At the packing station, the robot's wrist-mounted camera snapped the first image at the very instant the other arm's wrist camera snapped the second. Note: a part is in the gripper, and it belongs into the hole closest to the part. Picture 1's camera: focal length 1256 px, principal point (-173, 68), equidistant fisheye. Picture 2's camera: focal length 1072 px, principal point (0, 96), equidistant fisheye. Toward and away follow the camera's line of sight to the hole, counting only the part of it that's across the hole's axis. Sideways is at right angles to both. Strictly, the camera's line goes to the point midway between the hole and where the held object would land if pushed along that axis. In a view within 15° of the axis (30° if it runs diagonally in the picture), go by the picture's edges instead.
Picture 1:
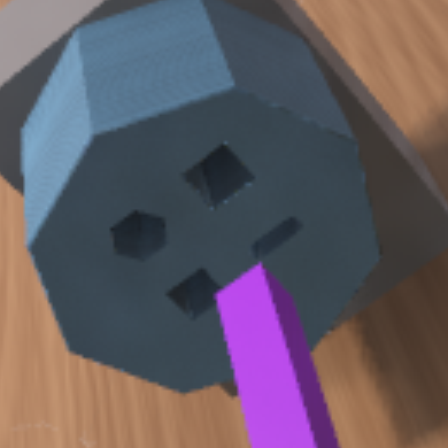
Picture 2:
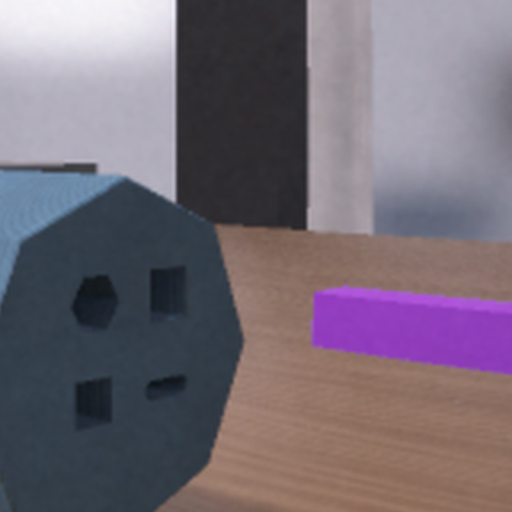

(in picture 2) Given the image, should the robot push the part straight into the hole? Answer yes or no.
Yes. It's lined up and straight, so slide it straight in.
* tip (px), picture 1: (253, 294)
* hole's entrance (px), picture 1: (218, 177)
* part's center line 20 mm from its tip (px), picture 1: (279, 385)
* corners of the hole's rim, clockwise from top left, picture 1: (181, 175), (223, 143), (255, 178), (213, 209)
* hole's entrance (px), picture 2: (168, 293)
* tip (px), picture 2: (327, 315)
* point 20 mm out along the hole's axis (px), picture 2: (261, 306)
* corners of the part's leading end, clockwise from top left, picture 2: (312, 292), (343, 286), (341, 338), (310, 346)
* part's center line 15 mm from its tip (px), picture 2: (413, 326)
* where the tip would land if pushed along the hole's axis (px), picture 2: (168, 294)
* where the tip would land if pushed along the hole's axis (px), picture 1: (219, 177)
